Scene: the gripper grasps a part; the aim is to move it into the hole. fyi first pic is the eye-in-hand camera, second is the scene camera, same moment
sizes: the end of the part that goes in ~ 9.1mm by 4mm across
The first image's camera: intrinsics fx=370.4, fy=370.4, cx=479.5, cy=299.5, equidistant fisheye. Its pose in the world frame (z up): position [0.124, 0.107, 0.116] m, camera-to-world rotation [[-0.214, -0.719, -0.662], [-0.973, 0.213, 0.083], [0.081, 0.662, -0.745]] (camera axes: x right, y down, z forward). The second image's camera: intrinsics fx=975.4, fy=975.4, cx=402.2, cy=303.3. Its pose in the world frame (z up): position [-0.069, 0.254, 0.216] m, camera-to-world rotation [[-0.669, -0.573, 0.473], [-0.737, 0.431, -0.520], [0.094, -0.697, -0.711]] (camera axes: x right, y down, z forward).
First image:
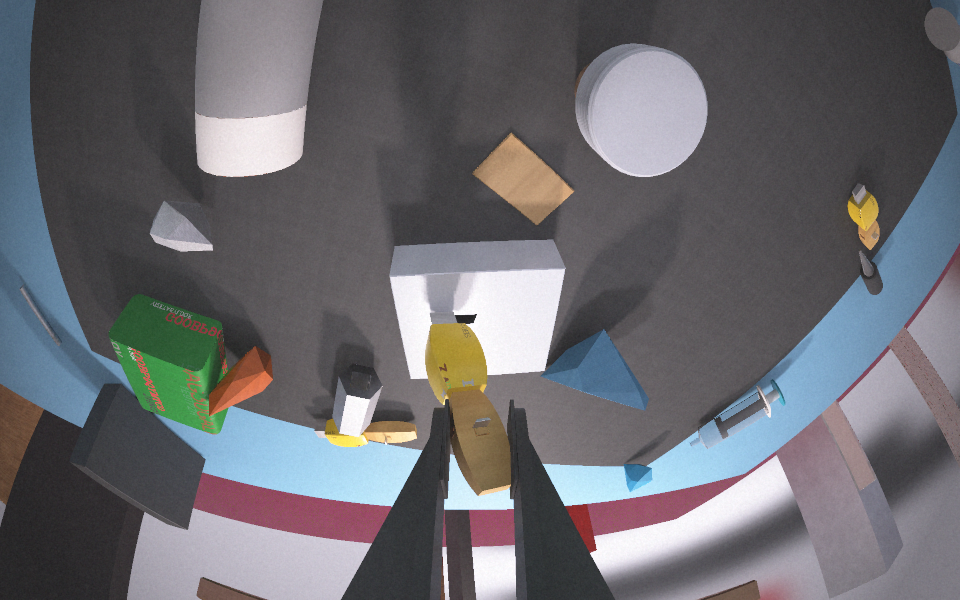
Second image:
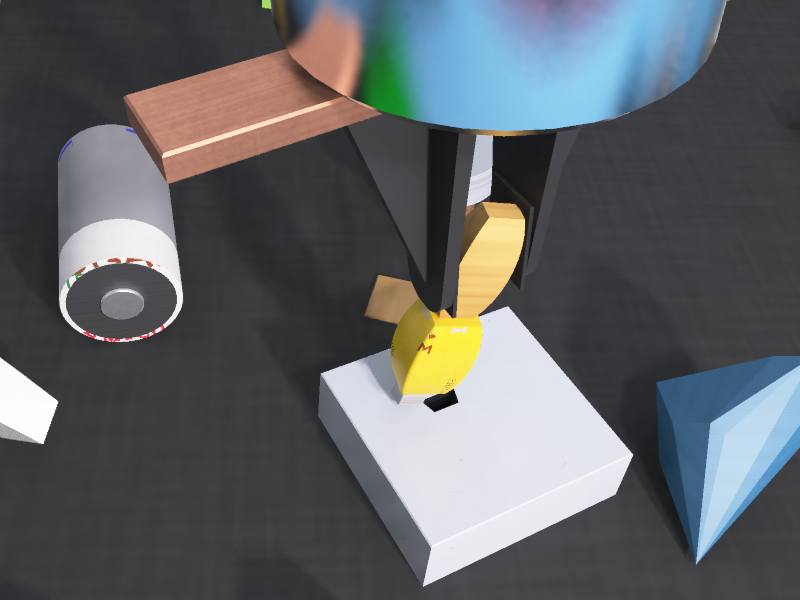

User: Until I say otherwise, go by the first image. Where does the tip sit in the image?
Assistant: (440, 315)

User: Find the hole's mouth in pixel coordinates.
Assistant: (463, 319)

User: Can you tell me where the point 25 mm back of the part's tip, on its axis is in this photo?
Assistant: (457, 372)

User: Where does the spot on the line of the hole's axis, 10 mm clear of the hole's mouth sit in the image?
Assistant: (464, 339)

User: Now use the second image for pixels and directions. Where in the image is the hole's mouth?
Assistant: (441, 400)

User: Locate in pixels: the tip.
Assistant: (407, 399)

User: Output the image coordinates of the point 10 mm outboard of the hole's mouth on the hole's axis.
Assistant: (446, 376)

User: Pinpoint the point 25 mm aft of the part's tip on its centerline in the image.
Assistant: (440, 335)

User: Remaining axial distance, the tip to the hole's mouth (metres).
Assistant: 0.0010 m

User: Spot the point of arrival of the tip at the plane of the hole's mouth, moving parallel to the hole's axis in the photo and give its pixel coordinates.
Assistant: (407, 401)

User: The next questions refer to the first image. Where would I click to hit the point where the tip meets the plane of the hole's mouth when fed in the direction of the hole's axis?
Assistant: (440, 313)

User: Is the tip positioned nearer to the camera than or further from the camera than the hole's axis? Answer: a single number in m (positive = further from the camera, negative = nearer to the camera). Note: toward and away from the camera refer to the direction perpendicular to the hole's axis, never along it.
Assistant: -0.0034

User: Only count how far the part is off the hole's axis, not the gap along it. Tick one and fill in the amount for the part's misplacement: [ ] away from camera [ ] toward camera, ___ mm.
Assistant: Toward camera, 3.4 mm

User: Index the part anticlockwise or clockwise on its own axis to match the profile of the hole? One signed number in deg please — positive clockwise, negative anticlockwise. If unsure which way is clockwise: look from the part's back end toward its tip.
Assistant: -13

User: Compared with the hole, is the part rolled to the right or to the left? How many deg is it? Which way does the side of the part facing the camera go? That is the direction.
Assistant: 13° right

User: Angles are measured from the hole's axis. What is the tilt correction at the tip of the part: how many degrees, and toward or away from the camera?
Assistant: 5° away from the camera

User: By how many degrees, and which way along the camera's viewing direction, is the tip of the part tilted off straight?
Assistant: 5° toward the camera

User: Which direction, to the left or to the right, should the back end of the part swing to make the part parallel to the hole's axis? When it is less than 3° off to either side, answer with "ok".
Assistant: left

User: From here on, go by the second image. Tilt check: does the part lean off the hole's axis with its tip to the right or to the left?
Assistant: left
